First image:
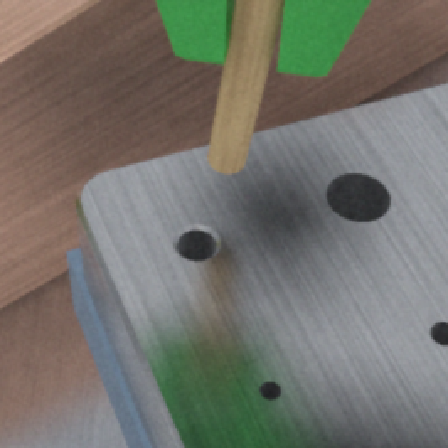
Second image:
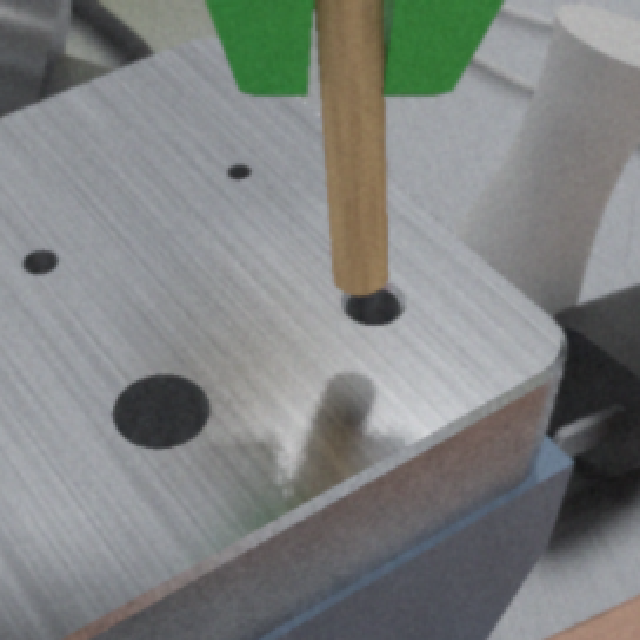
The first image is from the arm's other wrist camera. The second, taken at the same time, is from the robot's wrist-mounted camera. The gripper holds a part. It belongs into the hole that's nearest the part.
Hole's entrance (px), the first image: [197, 242]
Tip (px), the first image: [226, 160]
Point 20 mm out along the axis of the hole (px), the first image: [205, 128]
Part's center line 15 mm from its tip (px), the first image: [245, 71]
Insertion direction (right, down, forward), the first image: [-0.03, 0.48, 0.88]
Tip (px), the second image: [360, 280]
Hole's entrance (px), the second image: [373, 302]
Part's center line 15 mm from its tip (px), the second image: [354, 127]
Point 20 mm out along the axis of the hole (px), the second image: [387, 127]
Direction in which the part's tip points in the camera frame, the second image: [0.12, 0.61, 0.79]
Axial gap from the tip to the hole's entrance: 9 mm
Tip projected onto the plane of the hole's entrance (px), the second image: [356, 352]
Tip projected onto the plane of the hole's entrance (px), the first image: [220, 209]

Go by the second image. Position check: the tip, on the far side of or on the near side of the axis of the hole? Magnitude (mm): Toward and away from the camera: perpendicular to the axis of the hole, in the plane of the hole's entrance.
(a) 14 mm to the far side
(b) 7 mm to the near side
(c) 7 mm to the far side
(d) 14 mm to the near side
b

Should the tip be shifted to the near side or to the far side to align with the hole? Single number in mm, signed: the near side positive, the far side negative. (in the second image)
-7

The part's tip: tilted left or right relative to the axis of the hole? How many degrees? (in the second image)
Right, 5.0°

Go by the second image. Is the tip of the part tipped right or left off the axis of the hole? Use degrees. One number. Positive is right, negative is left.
5.0

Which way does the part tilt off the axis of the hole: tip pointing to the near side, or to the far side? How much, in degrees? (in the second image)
Near side, 3.8°
